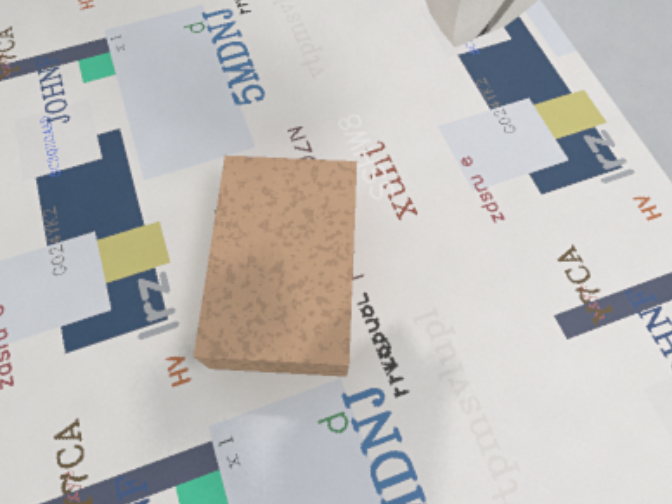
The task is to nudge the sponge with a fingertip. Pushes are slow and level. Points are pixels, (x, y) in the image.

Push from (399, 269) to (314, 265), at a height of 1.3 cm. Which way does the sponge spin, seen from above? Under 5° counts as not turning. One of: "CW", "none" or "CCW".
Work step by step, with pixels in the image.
In the image, it goes mostly left.
The center of mass is at (284, 263).
The push's line passes through the center of mass.
Pushing left, through the center of mass, slides it with almost no turn.
Answer: none
